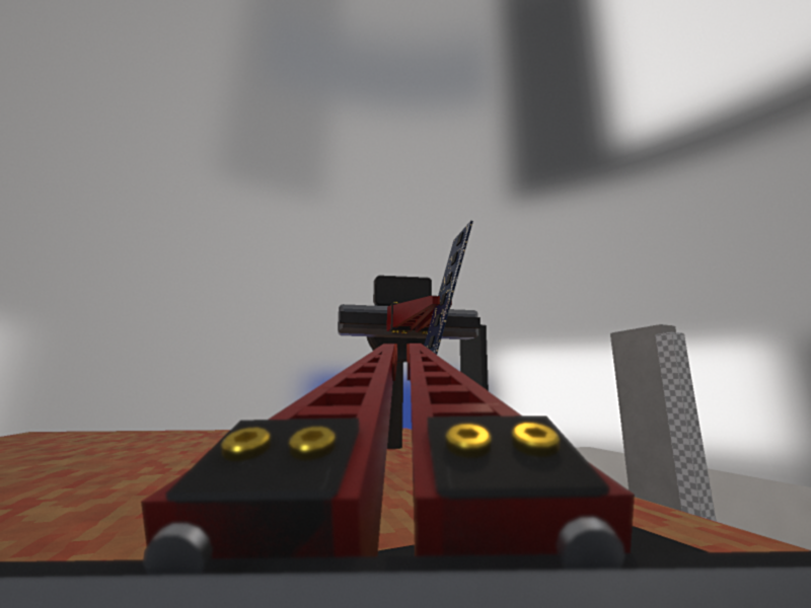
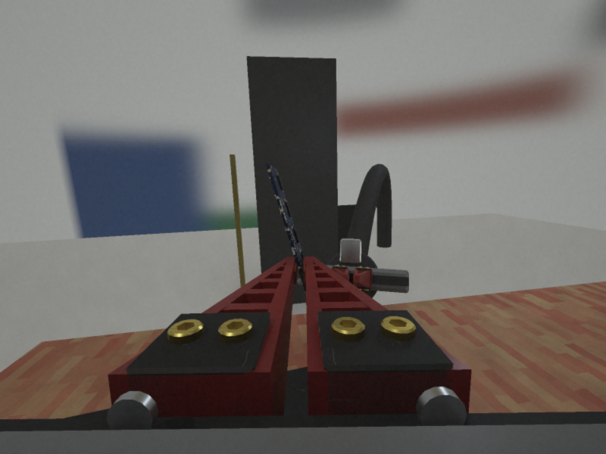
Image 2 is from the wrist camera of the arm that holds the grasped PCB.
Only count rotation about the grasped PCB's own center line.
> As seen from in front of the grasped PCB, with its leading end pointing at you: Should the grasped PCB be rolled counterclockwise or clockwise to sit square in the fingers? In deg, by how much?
Counterclockwise, 16 deg
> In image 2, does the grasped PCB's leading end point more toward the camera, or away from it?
Away
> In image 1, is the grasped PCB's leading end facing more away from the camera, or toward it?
Toward
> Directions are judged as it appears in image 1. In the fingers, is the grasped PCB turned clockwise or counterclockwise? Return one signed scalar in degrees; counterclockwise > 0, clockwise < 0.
-16
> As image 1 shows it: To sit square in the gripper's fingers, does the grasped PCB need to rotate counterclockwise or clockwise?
Counterclockwise
